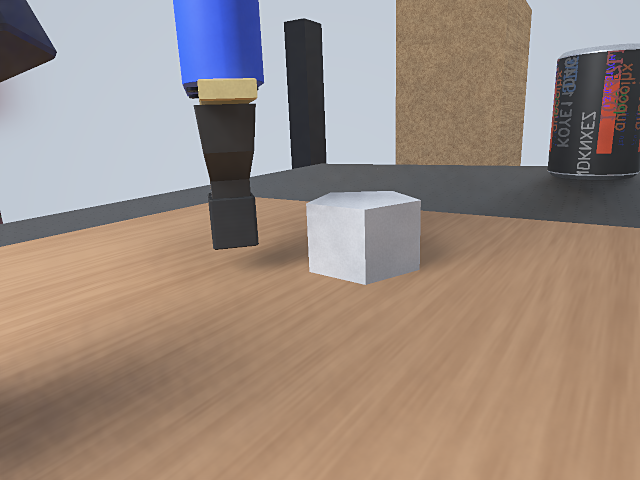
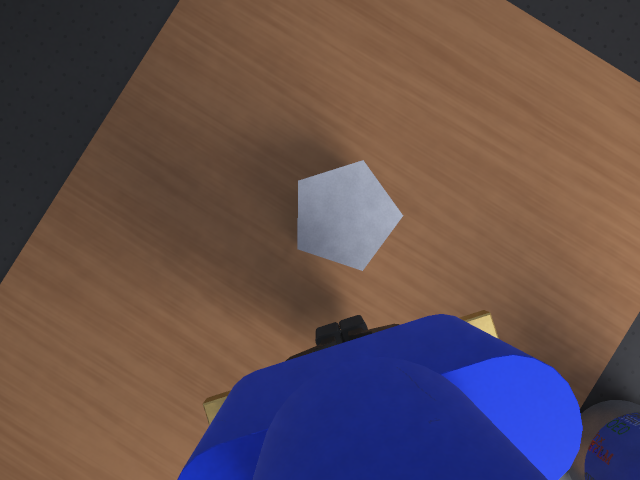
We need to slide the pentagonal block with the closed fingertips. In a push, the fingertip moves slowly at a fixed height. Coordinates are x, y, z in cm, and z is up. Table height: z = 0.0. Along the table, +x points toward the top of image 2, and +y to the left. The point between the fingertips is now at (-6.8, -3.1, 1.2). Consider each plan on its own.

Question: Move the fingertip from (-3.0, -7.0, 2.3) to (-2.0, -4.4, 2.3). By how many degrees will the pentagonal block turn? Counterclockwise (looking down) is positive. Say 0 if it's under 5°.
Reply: 0

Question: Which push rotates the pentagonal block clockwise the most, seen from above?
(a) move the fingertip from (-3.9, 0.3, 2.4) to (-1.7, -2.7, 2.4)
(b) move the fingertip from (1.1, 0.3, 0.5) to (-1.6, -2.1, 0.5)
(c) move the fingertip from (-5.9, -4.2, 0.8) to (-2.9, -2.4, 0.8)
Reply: (c)

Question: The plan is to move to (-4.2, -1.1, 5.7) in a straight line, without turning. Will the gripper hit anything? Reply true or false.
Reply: false

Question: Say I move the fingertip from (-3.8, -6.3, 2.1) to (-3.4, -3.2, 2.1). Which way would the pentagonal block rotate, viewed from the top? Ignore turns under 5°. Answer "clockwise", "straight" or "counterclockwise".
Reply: clockwise

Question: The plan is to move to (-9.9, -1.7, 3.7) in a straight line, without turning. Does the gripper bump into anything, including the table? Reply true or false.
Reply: false

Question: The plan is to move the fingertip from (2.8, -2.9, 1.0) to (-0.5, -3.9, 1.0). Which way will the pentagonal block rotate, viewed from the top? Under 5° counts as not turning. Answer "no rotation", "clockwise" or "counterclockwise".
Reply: clockwise

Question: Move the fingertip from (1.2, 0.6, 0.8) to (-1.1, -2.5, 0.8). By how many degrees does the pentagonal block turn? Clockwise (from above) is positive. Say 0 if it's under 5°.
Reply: 0

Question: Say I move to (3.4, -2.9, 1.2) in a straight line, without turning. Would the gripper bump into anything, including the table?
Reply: Yes

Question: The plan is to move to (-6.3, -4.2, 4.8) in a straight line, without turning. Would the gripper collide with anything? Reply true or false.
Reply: false

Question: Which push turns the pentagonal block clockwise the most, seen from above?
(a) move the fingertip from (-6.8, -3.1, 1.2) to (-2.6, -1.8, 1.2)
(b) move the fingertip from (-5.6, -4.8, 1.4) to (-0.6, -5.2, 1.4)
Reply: (a)

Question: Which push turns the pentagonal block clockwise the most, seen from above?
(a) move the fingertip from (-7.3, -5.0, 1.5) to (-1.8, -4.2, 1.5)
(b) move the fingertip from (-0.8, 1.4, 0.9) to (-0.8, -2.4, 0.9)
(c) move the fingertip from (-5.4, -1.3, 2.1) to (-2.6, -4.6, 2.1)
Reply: (b)
